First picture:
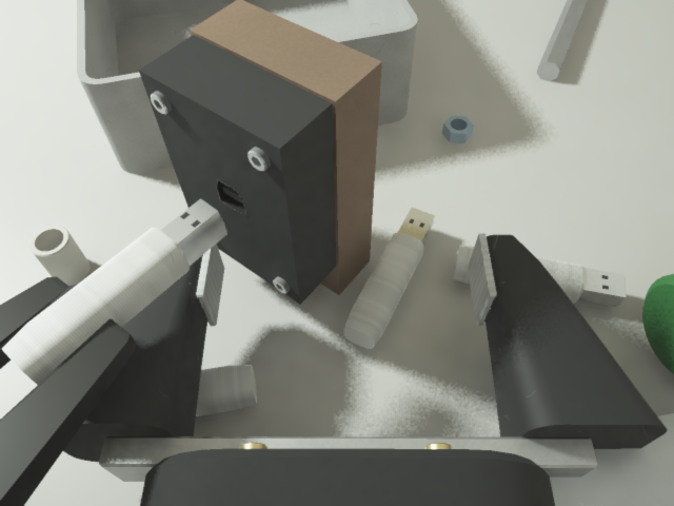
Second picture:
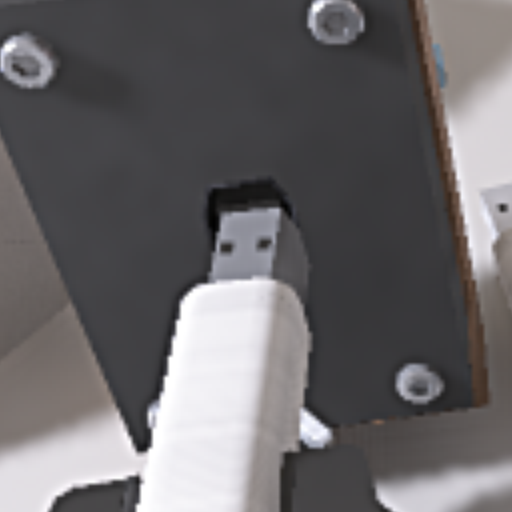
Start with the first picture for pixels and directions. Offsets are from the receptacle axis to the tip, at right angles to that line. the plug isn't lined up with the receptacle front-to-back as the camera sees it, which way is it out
forward, toward the camera
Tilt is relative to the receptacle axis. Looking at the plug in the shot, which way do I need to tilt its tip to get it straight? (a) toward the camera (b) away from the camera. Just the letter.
b
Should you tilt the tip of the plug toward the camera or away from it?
away
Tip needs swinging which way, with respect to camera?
Away from the camera.
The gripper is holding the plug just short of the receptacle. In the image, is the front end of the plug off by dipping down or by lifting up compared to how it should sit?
down
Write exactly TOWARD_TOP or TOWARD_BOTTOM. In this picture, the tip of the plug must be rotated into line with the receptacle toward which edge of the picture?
TOWARD_TOP
